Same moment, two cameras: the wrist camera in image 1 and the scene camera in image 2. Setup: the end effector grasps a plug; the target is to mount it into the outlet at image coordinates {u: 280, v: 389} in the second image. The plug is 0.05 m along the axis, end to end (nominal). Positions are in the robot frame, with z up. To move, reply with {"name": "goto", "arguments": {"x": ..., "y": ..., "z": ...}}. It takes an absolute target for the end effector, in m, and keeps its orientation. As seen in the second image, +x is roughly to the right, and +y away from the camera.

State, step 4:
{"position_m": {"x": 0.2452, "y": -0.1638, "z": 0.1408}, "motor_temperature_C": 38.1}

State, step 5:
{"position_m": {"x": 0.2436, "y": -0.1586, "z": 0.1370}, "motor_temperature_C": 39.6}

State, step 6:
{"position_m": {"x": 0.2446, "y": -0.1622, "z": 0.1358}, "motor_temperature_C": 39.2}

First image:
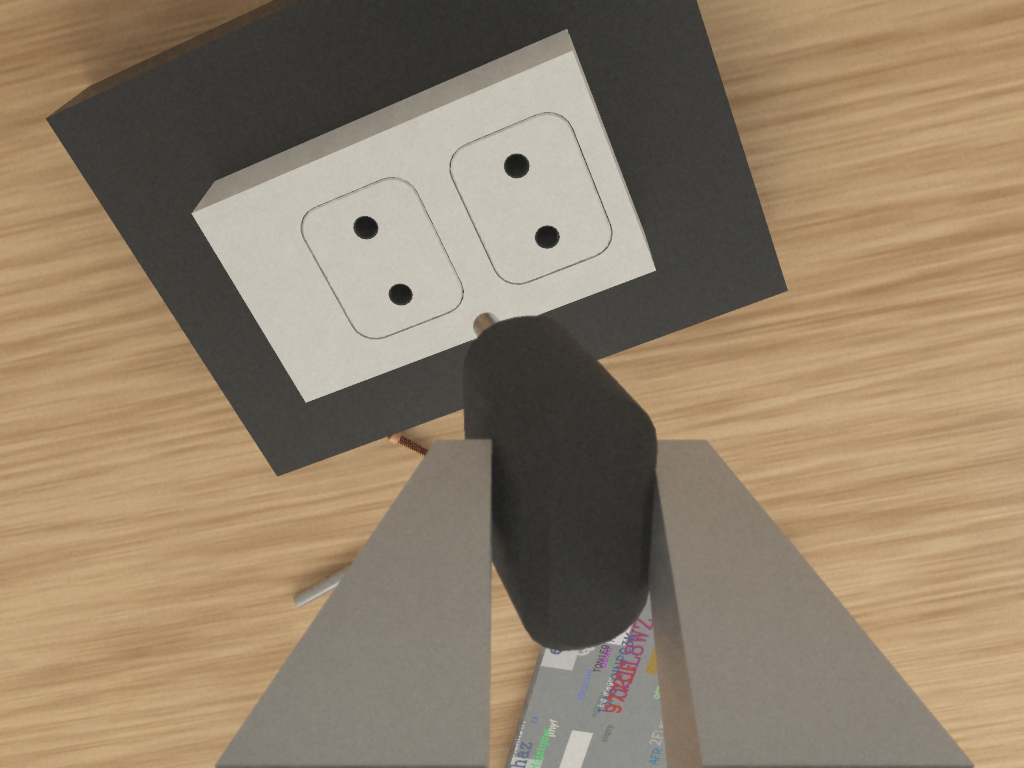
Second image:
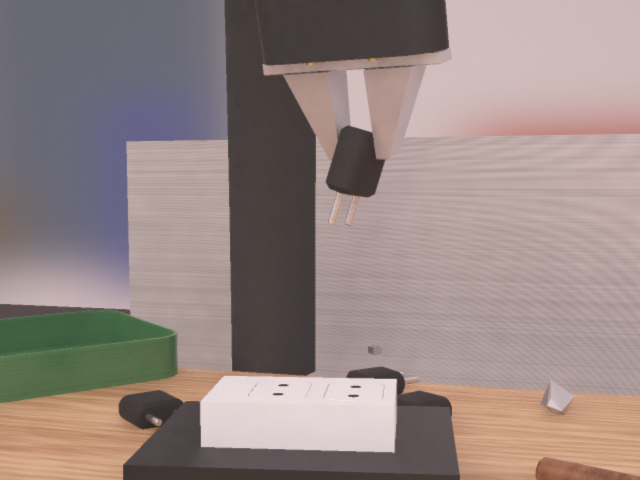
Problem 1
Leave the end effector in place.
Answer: {"name": "goto", "arguments": {"x": 0.2446, "y": -0.1622, "z": 0.1358}}
